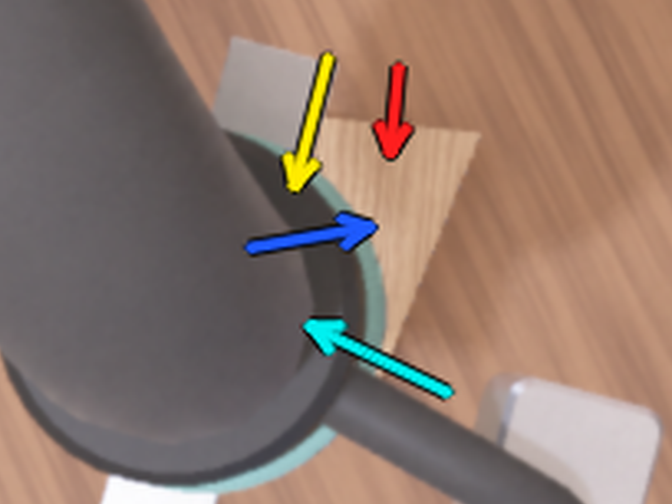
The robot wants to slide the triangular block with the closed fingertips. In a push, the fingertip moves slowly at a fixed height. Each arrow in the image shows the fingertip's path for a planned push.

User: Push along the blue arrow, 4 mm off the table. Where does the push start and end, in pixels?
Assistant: From (251, 247) to (369, 227)

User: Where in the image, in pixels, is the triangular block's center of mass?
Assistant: (382, 224)

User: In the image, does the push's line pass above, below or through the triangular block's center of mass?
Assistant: Through it

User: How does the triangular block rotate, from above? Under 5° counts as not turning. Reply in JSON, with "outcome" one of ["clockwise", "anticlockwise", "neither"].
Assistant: {"outcome": "neither"}
